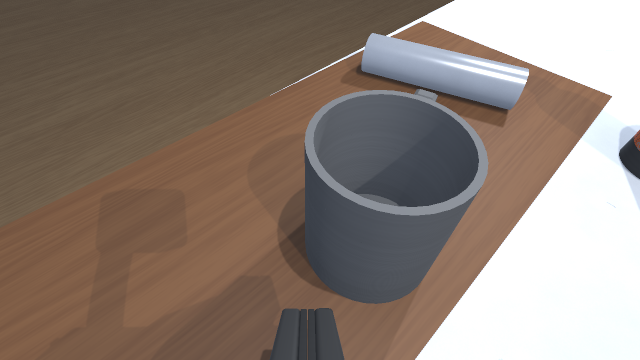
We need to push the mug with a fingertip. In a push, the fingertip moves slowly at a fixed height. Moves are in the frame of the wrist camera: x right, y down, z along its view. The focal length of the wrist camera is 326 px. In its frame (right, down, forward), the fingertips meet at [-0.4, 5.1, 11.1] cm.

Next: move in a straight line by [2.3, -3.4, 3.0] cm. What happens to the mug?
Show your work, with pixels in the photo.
The push goes from [307, 329] to [364, 219].
In the photo, it goes mostly up.
The center of mass is at [380, 199]. Projected to the push's height, it's at [386, 178].
The push's line passes through the center of mass.
Pushing up, through the center of mass, slides it with almost no turn.
Answer: It slides along with almost no turn.

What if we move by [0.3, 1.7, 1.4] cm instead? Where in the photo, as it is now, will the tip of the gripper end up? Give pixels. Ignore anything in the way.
[316, 357]

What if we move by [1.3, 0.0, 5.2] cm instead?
[336, 281]

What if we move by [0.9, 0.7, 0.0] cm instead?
[333, 350]

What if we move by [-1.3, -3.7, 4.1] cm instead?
[283, 211]
